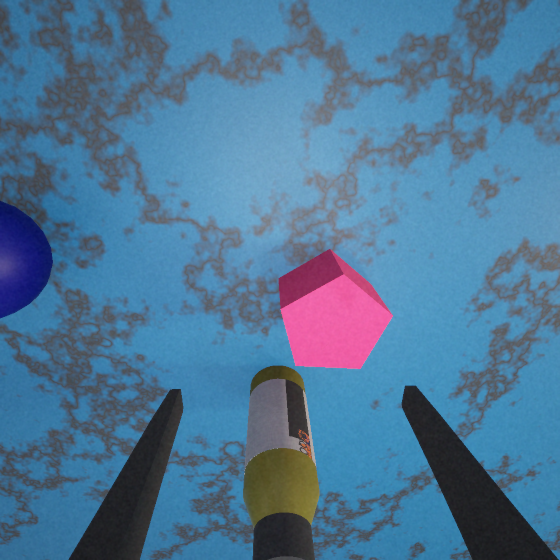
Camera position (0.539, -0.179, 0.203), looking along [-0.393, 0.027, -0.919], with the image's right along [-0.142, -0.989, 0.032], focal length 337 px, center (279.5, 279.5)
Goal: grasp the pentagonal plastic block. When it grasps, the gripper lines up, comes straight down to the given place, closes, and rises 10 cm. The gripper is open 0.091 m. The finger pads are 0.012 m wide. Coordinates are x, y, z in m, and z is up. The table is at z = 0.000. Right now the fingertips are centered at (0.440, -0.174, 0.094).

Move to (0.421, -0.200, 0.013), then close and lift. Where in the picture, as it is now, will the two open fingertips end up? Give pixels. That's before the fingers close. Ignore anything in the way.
(257, 326) and (396, 325)

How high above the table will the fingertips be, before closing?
0.013 m

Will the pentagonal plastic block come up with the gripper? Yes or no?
Yes
